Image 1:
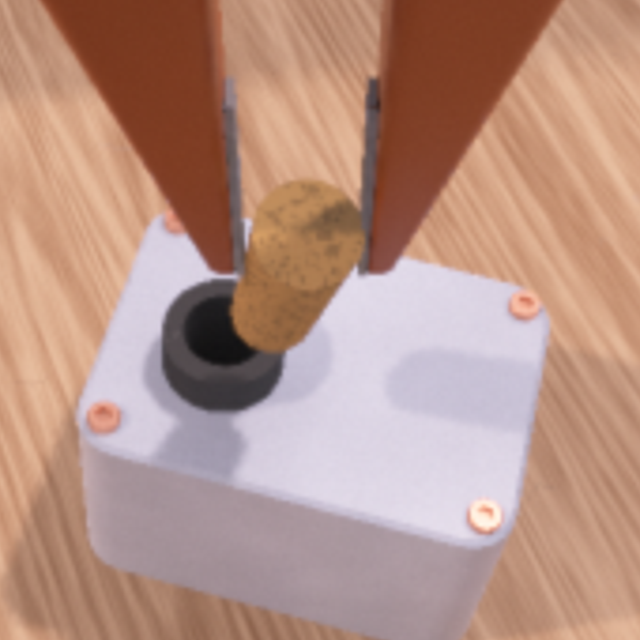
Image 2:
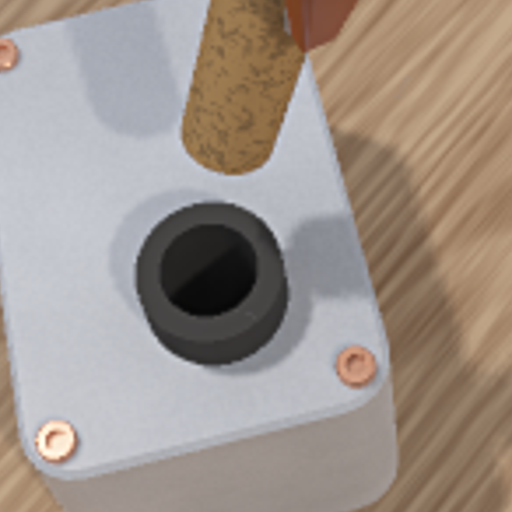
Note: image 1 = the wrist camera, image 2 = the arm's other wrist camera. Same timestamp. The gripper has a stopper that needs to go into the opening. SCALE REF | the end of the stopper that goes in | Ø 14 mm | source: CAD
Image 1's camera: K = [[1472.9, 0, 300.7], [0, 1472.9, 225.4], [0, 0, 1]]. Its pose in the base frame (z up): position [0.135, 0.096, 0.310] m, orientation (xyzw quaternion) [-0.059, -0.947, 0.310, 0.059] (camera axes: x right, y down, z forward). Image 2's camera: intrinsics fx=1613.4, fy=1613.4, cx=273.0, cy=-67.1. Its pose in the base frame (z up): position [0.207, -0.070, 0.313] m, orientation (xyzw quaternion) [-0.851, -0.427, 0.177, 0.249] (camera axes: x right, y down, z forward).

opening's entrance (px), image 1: x=224, y=330
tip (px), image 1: x=273, y=311
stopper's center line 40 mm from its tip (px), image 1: x=303, y=244
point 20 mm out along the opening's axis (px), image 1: x=229, y=263
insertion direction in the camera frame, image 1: [-0.08, 0.59, 0.80]
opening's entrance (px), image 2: x=208, y=269
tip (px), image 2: x=227, y=137
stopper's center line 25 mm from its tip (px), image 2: x=263, y=14
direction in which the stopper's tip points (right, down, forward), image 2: [-0.20, 0.71, 0.67]
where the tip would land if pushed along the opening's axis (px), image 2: x=242, y=201
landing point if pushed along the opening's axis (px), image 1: x=266, y=377
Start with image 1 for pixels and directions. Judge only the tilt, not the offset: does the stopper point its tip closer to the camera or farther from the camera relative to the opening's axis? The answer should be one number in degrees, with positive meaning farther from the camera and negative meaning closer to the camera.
20.0
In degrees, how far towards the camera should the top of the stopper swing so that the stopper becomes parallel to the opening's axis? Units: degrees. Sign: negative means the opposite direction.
-20.0
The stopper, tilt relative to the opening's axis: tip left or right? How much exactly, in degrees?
left, 3.7 degrees
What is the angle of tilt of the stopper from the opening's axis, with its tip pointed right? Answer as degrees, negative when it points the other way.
-3.7
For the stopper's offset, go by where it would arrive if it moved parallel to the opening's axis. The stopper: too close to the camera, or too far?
Too close
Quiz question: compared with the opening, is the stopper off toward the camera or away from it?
Toward it
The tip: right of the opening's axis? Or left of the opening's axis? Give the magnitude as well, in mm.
right, 7.7 mm
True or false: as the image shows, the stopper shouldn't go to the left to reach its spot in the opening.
False
